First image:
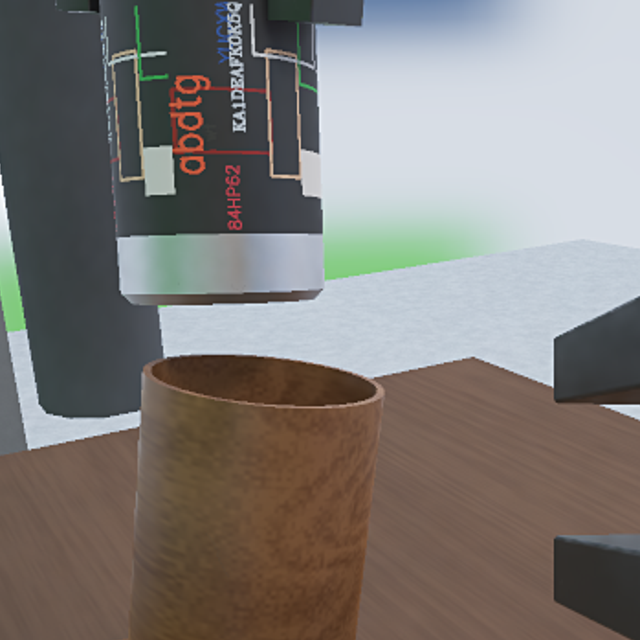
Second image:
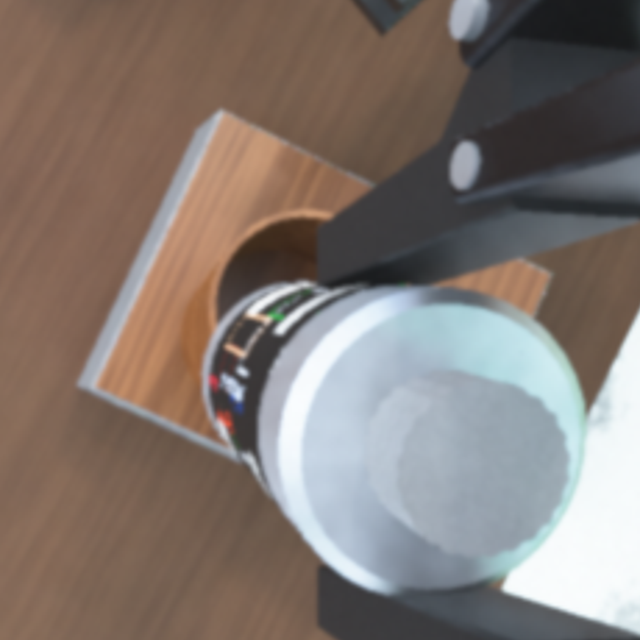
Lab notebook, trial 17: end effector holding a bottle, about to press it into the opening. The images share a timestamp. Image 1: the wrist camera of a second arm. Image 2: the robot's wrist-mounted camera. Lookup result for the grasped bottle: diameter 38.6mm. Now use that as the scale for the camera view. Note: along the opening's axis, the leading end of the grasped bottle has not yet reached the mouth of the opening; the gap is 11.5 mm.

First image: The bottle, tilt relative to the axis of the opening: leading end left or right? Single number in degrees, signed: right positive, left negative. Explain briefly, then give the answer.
Leading end at (225, 301)
50 mm back along its center line: (210, 26)
If it were straight, that would be at (245, 24)
The difference has a component of 36.2 px left
At about 5.62 px/mm, that's 36.2 / 5.62 = 6.4 mm
Its rear end leans asin(6.4 / 50) = 7° that way, so its leading end points right
Final answer: +7
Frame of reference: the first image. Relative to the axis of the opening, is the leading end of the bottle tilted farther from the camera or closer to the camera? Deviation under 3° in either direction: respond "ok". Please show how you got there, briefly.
If it were straight, the bottle would be seen about 82° from end-on
It's seen about 88° from end-on
Its rear end leans 88 - 82 = 6° farther from the camera, so its leading end points closer to the camera
Final answer: closer
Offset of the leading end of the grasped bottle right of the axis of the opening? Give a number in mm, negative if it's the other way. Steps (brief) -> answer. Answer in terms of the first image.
Leading end at (225, 301), opening at (266, 378)
Gap along the axis ≈ 11.5 mm
Pushed straight in, it lands at (220, 359)
Its miss has a component of 46.7 px left
Scale that way ≈ 5.33 px/mm
Offset = 46.7 / 5.33 = 8.8 mm
Final answer: -8.8
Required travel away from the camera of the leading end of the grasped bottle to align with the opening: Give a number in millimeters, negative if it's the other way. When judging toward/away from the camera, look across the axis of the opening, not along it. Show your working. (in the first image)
The first image: leading end at (225, 301), opening at (266, 378)
The second image: leading end at (293, 377), opening at (308, 309)
Let g be the gap along the axis, d the offset away from the first image's camera, and s the offset to the right in the first image
s ≈ -8.8 mm
In the first image it looks 14.1 mm out along the axis: 0.98 g + 0.21 d + 0.01 s = 14.1
In the second image it looks -9.1 mm out along the axis: 0.26 g - 0.95 d - 0.15 s = -9.1
Solving: g = 11.5 mm, d = 14.1 mm
Final answer: -14.1
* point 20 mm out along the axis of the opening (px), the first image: (275, 269)
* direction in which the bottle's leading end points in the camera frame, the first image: [0.02, 0.98, 0.18]
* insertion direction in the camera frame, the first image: [-0.12, 0.96, 0.25]
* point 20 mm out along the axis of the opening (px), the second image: (331, 296)
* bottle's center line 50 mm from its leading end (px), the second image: (365, 412)
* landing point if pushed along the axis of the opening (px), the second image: (282, 379)
